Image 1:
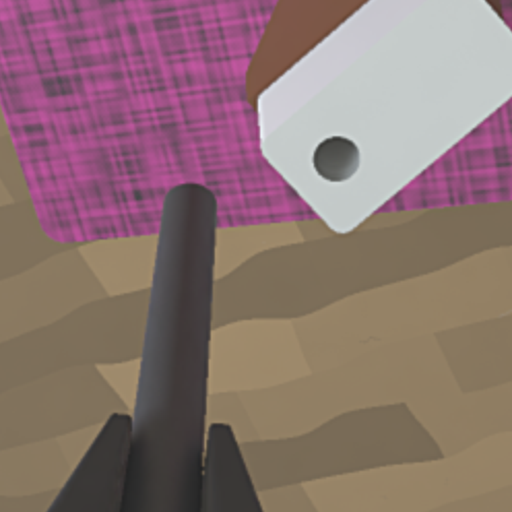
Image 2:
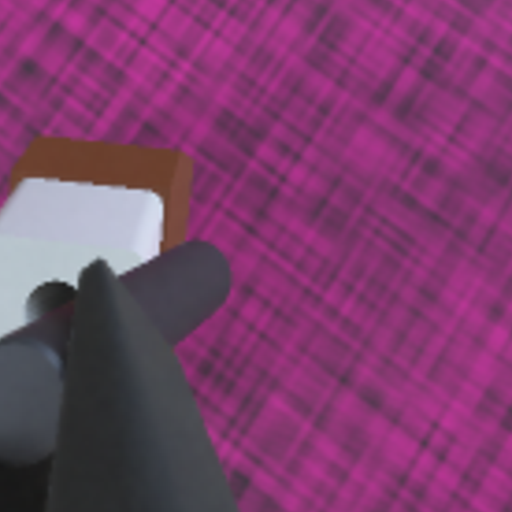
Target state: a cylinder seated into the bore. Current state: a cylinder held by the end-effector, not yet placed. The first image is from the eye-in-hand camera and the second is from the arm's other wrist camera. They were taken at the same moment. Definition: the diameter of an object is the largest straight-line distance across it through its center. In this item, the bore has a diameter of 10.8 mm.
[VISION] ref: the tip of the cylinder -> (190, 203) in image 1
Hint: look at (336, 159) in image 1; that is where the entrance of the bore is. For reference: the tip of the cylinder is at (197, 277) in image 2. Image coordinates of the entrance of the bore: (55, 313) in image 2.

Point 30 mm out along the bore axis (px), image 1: (352, 212)
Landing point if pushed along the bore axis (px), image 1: (197, 142)
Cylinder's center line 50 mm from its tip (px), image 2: (98, 344)
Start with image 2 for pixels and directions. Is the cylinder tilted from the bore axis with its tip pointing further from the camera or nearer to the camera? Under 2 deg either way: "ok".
Further
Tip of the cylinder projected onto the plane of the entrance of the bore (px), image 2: (208, 204)
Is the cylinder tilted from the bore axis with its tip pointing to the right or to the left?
Right
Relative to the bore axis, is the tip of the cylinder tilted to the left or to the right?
Right
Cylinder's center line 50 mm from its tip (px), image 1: (169, 420)
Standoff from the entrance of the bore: 35.4 mm
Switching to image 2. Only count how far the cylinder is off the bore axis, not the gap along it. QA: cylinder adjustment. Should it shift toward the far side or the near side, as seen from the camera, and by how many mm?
Far side, 25.2 mm
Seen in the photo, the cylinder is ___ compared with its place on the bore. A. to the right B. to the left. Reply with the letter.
A
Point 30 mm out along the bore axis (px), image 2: (21, 391)
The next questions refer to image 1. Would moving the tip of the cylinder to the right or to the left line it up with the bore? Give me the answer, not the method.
Right
